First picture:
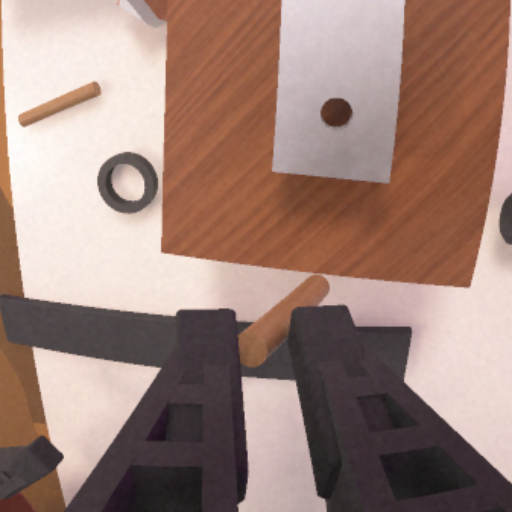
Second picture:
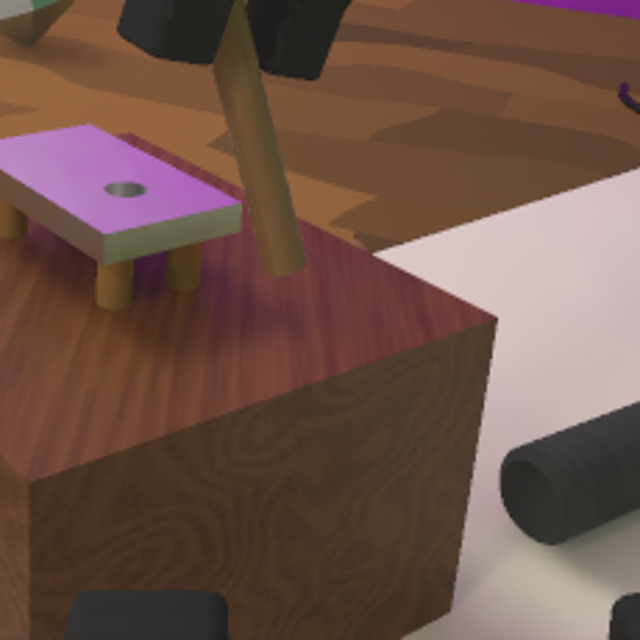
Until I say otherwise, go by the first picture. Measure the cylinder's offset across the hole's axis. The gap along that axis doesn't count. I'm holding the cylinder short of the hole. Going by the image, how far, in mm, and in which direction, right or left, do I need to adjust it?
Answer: 4 mm, right
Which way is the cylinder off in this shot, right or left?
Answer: It's off to the left.
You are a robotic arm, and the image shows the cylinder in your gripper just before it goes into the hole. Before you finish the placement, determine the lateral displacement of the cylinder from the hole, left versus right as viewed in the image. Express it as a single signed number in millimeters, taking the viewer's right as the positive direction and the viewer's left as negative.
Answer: -4 mm
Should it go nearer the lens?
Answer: Yes
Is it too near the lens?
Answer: No
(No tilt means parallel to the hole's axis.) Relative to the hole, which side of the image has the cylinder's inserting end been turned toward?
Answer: Right
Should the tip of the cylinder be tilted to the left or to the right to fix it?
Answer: The tip should be tilted to the left.
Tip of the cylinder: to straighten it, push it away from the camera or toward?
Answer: Toward
